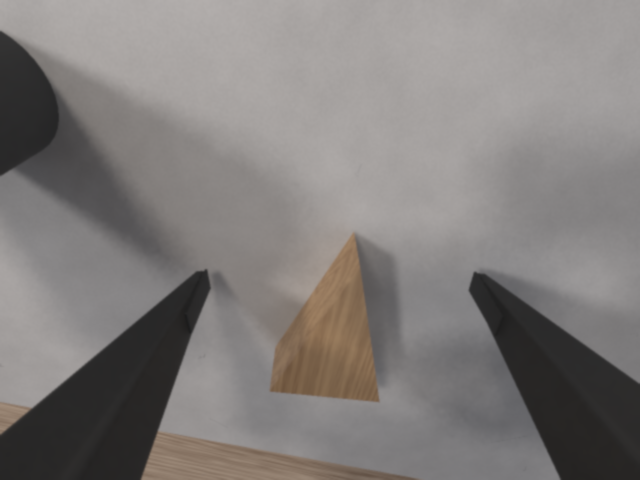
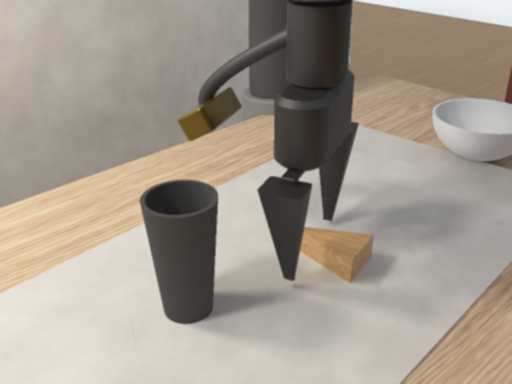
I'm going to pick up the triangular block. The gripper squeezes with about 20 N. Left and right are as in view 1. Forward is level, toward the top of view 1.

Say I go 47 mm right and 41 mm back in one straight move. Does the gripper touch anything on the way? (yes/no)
yes
